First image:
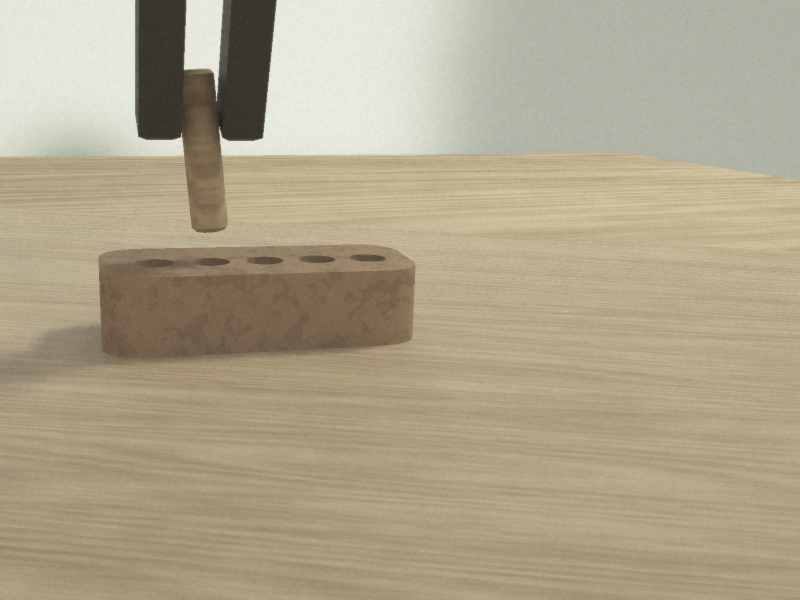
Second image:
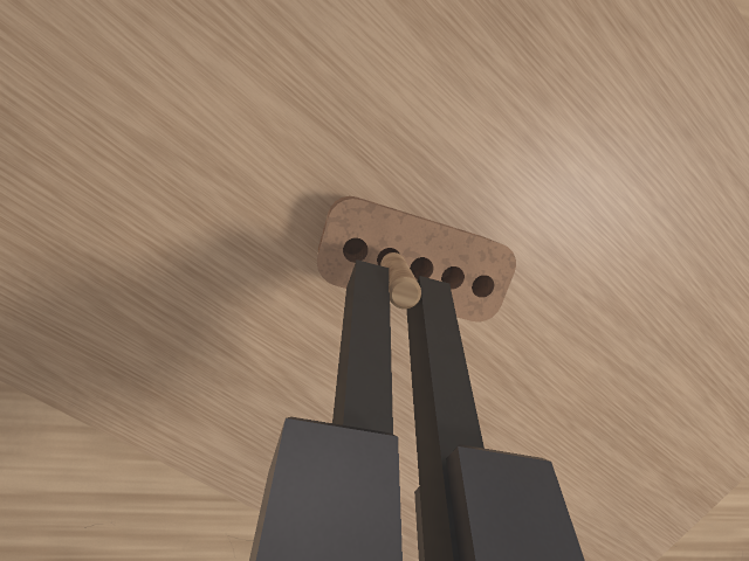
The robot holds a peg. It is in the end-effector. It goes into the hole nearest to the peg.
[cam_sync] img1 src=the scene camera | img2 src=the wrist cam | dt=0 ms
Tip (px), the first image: [210, 229]
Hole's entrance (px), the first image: [210, 261]
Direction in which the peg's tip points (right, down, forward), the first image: [0.04, 0.96, 0.27]
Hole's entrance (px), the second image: [389, 259]
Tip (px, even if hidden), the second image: [393, 264]
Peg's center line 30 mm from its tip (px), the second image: [401, 285]
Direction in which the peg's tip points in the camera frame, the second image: [-0.05, -0.24, 0.97]
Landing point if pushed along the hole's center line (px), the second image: [389, 259]
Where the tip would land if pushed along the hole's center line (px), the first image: [210, 261]

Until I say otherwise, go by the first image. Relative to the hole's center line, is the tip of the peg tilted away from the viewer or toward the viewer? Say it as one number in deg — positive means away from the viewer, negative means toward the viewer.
1

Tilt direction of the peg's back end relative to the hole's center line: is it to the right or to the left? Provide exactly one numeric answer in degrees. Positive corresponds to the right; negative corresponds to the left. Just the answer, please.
-5
